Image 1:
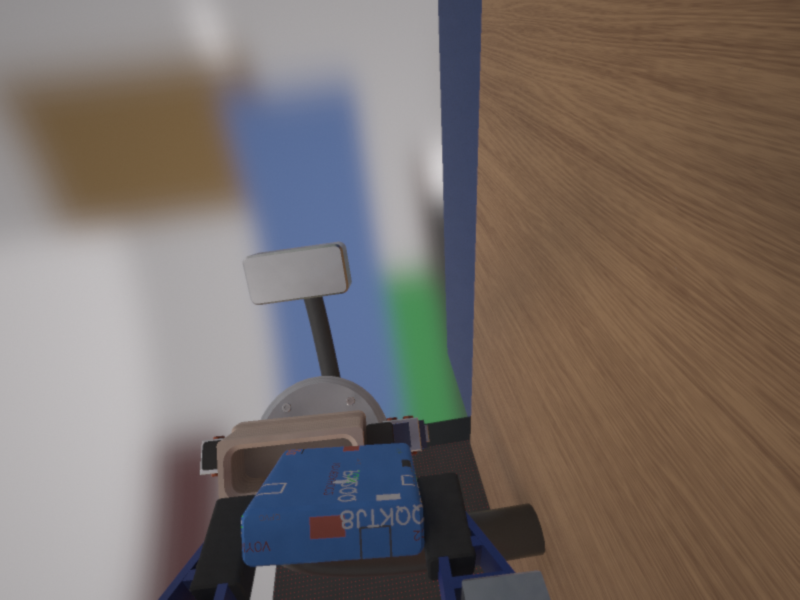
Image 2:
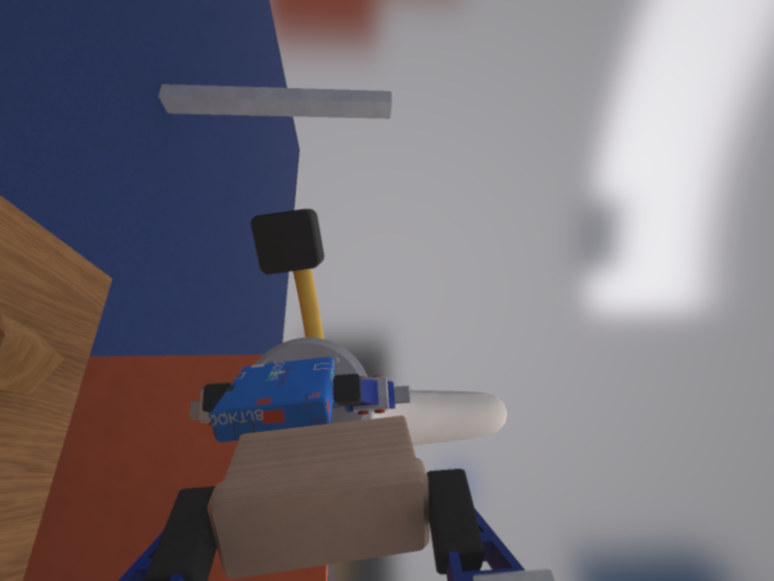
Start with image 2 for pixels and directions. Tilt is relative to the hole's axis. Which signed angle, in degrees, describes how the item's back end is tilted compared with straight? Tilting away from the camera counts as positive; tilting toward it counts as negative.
+4°
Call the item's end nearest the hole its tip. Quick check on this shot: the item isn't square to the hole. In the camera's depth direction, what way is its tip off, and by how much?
Toward the camera, 4°
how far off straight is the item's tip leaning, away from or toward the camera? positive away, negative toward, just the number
-4°
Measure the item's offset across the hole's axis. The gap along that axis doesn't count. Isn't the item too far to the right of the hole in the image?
No
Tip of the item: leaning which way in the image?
Left
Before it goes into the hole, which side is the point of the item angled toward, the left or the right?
It's angled toward the left.
